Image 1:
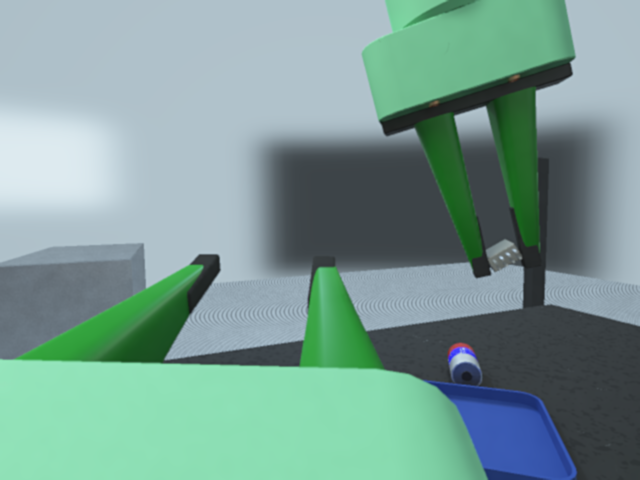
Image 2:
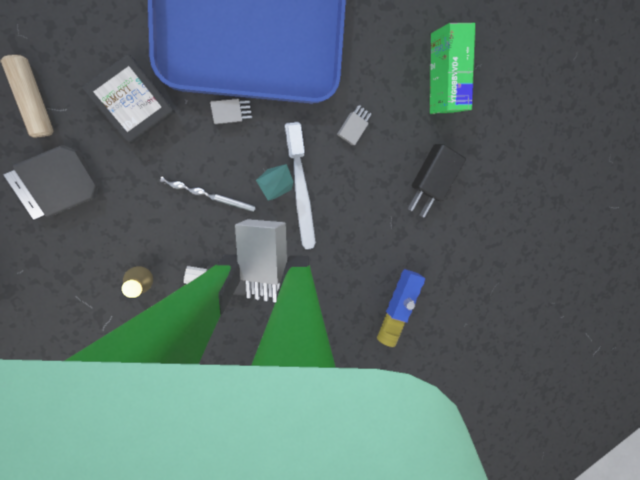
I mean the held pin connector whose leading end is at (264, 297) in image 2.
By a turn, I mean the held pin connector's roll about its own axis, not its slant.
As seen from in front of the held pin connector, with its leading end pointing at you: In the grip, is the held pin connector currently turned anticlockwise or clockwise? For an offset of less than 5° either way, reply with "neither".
anticlockwise
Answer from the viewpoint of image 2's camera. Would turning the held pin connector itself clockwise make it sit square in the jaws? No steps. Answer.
no
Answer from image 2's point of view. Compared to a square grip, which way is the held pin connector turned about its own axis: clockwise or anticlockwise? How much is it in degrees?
18° clockwise
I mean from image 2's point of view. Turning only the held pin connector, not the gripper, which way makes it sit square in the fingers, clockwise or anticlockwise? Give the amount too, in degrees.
18° anticlockwise
